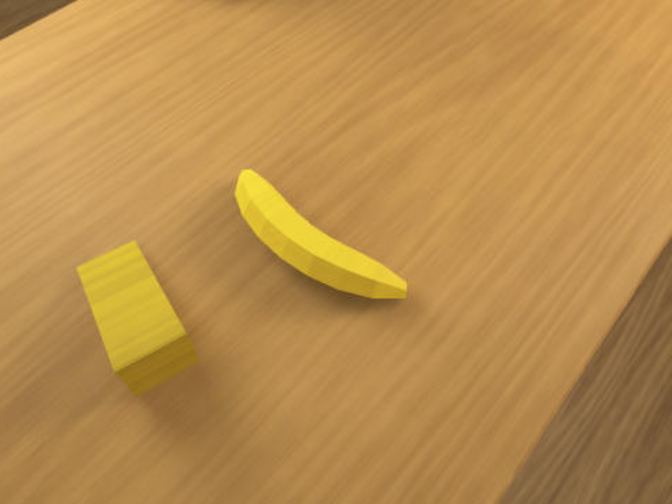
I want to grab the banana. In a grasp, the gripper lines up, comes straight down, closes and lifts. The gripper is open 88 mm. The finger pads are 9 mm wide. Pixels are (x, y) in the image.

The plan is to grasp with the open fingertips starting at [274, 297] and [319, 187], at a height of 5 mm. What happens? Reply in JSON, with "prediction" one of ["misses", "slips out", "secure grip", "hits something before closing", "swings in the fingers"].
{"prediction": "secure grip"}
